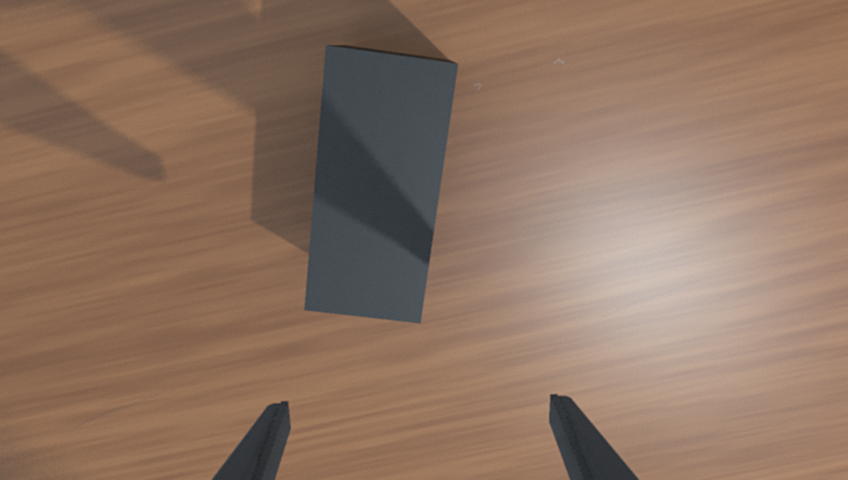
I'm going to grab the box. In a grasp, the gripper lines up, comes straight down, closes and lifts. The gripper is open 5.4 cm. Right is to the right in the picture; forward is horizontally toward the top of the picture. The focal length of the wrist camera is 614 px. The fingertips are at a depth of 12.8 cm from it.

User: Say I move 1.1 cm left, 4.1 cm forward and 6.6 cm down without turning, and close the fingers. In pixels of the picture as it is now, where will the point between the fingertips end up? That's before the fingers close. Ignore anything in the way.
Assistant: (380, 159)

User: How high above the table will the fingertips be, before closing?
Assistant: 1.8 cm

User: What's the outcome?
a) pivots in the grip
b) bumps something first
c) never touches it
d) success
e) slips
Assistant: d

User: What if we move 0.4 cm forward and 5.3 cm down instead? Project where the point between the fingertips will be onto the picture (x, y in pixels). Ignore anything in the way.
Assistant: (417, 292)

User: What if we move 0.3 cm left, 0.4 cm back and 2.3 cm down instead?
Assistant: (408, 370)

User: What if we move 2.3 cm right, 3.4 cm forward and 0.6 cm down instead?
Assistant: (533, 244)

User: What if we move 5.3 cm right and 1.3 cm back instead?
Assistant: (663, 461)

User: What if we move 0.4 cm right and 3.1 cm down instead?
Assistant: (433, 341)

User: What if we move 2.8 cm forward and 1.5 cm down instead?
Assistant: (418, 260)

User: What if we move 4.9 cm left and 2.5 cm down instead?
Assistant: (220, 354)
